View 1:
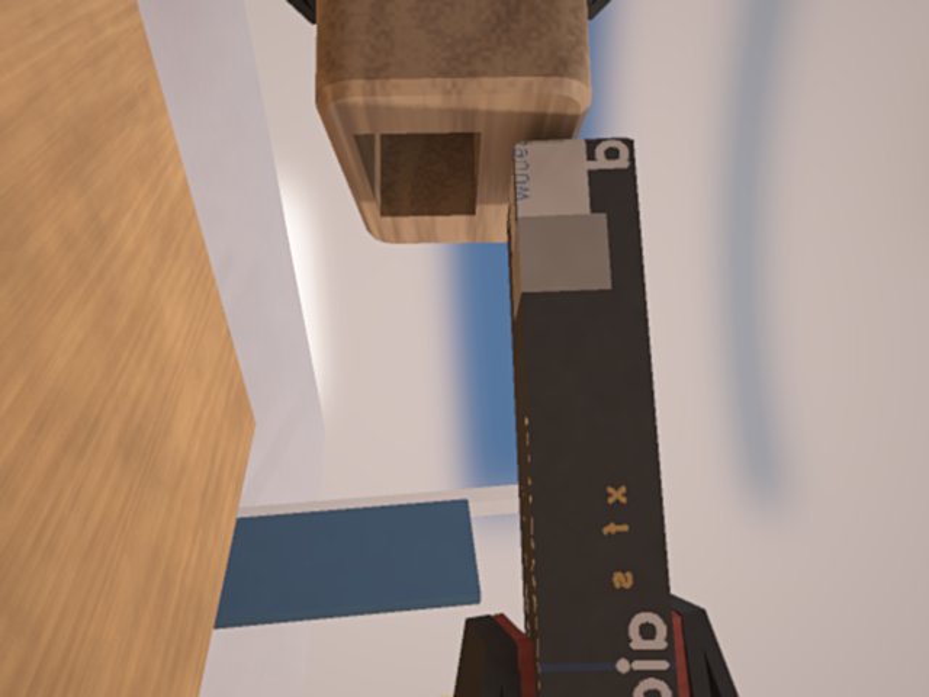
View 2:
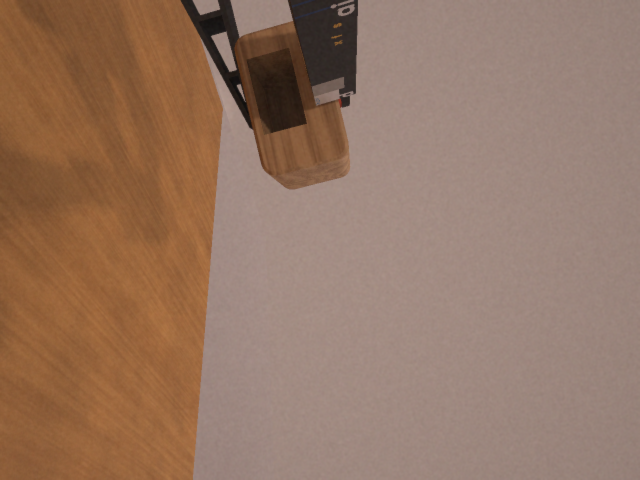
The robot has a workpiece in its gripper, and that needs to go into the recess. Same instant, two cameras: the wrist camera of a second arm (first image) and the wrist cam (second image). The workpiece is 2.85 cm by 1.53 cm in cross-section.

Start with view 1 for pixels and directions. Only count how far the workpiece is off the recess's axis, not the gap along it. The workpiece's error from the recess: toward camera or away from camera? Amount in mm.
Toward camera, 2.7 mm.
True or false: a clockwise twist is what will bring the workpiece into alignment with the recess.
True
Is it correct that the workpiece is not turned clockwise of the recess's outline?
Yes
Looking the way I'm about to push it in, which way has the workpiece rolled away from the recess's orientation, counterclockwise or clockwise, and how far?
Counterclockwise, 2°.
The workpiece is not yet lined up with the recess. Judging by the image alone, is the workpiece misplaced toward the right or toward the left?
Toward the right
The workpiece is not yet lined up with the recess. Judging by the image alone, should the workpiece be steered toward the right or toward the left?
Toward the left
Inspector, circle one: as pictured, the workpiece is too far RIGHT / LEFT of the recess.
Right
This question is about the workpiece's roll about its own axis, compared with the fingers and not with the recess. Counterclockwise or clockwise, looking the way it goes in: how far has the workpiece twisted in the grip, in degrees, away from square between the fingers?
counterclockwise, 14 degrees
